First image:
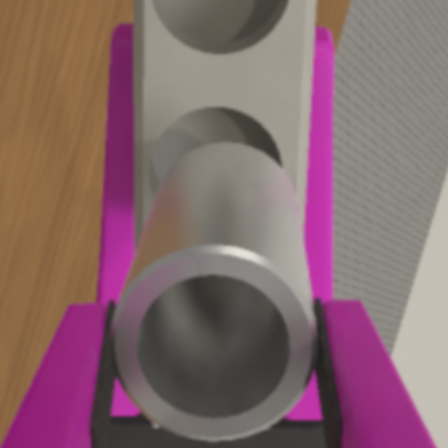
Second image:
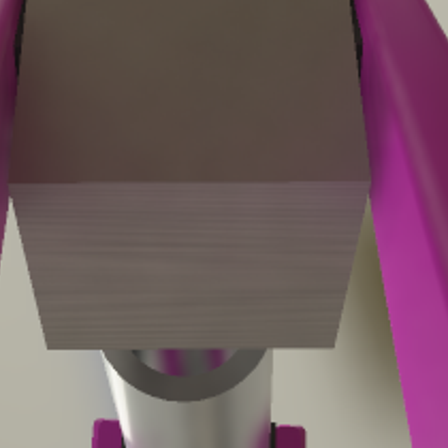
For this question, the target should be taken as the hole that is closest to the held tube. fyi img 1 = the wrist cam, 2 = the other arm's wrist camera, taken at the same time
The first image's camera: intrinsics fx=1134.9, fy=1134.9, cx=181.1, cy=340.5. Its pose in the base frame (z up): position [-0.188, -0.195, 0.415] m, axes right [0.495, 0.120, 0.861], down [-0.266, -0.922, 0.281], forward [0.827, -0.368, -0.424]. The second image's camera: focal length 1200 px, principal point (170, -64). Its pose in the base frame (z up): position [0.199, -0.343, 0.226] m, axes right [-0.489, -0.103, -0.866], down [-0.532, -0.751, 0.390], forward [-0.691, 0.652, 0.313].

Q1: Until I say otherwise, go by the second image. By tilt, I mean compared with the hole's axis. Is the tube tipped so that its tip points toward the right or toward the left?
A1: Its tip points toward the left.
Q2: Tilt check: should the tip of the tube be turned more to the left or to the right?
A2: right
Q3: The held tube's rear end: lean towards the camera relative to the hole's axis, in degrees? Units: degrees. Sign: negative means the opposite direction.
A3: -1
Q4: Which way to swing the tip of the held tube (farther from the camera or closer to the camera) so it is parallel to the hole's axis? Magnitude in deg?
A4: farther, 1°
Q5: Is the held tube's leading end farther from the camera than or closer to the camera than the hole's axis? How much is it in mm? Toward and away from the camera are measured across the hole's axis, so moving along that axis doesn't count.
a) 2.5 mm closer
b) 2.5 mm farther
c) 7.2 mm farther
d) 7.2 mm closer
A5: a
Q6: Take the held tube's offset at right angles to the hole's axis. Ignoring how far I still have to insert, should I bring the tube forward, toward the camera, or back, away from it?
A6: I should bring it back.
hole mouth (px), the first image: (215, 174)
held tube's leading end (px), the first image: (225, 214)
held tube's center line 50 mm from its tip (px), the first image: (219, 285)
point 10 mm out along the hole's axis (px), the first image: (215, 184)
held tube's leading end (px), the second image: (184, 310)
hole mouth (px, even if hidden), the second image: (196, 223)
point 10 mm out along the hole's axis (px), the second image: (196, 252)
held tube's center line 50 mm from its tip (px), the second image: (195, 408)
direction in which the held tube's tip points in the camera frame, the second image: [-0.05, -0.64, -0.77]
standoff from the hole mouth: 26.3 mm
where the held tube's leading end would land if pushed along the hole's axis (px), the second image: (183, 238)
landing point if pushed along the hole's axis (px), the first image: (224, 184)
